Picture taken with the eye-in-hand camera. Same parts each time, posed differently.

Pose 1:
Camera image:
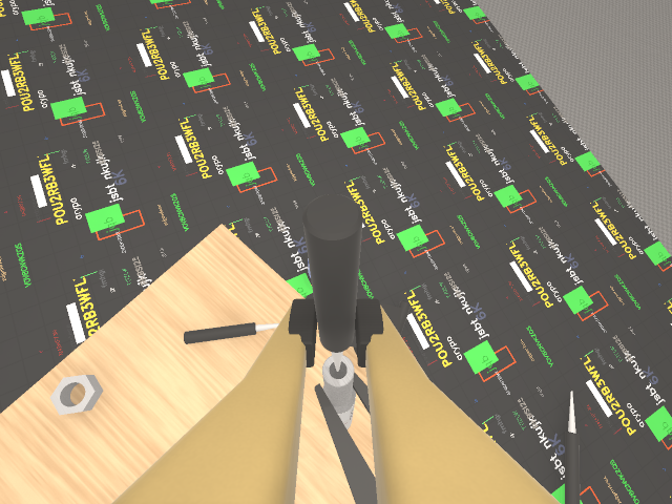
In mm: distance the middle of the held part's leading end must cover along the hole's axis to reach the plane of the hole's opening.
0 mm

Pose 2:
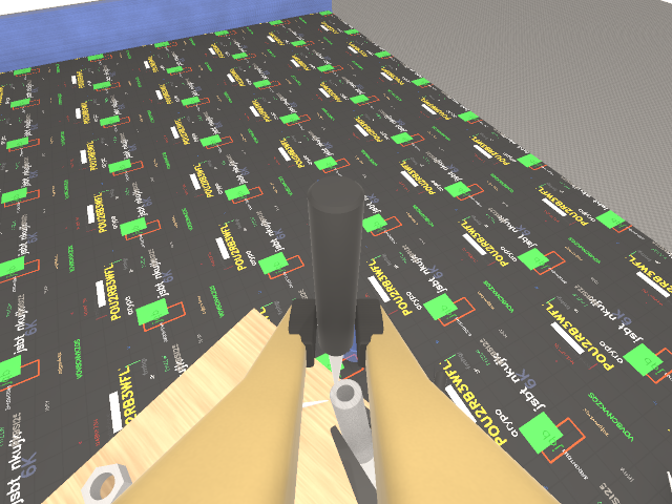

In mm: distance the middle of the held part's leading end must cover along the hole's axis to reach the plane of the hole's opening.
7 mm

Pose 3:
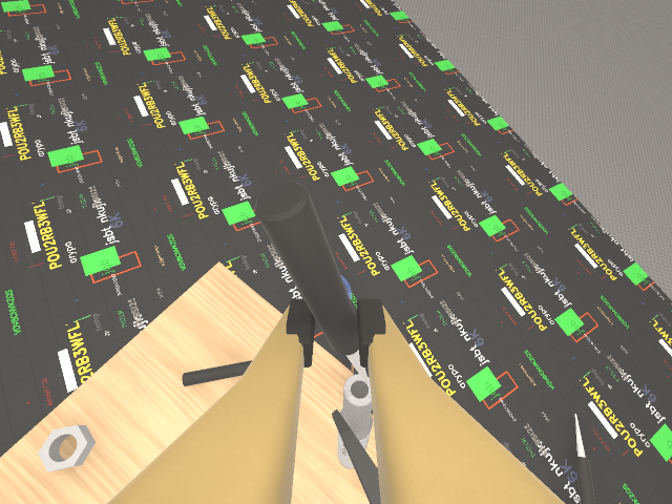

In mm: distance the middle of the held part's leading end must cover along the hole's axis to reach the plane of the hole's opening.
9 mm

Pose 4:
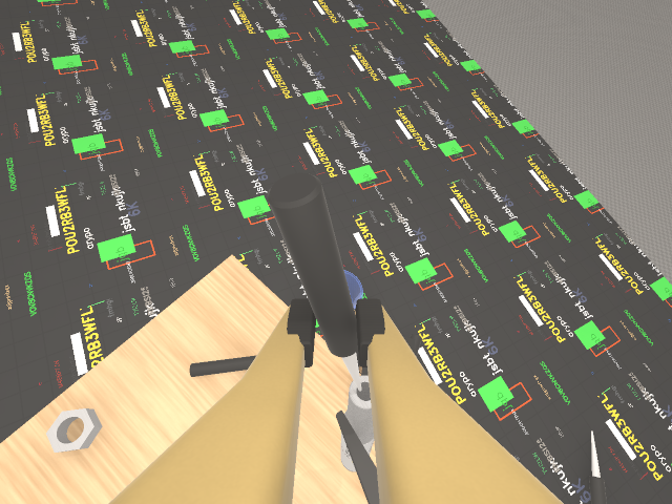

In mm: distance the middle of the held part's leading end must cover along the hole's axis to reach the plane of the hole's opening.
2 mm
